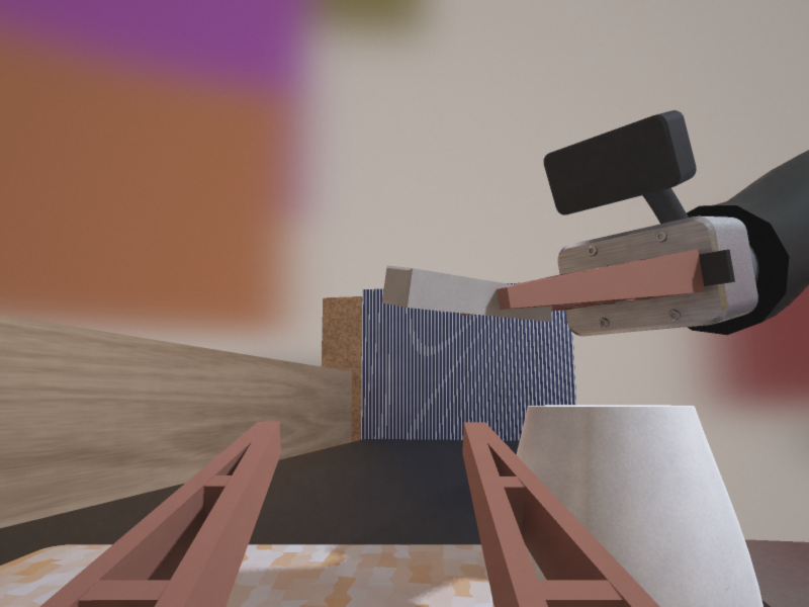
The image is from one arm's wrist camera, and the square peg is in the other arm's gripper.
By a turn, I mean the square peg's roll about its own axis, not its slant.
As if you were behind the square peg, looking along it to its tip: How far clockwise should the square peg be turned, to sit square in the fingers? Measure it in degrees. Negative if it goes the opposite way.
14
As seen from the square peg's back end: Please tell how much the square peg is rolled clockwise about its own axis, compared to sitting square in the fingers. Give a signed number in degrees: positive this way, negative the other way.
-14
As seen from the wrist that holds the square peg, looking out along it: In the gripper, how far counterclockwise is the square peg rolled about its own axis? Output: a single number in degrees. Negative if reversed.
14
